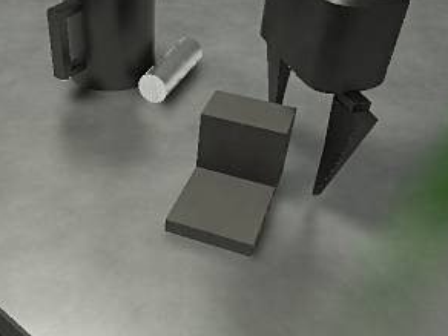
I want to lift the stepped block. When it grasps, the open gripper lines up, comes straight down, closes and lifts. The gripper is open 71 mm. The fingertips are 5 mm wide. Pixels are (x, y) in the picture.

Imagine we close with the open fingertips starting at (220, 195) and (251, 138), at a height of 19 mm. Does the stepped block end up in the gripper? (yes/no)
yes
